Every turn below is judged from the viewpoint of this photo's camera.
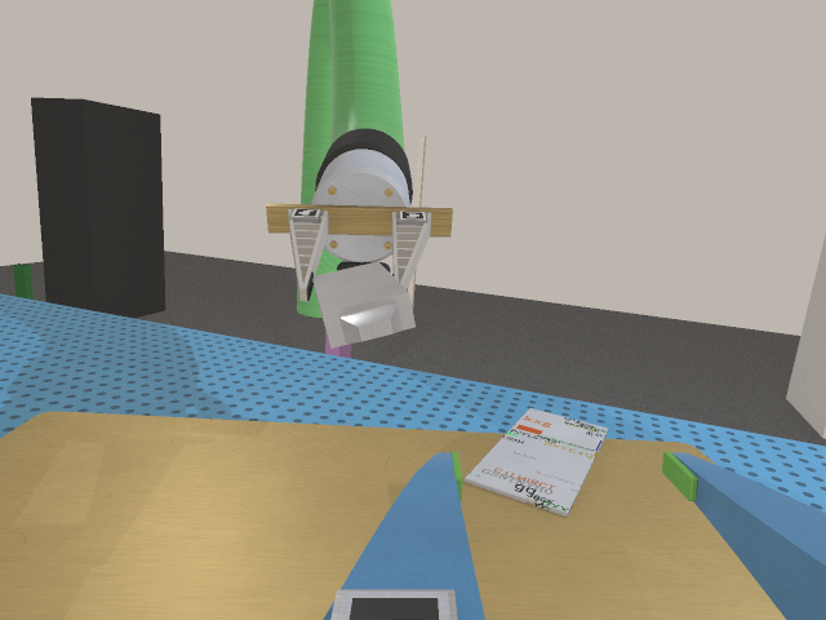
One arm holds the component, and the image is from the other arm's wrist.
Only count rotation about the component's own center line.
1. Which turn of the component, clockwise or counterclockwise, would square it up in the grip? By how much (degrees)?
Clockwise, 13°
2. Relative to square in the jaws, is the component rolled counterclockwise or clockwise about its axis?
Counterclockwise
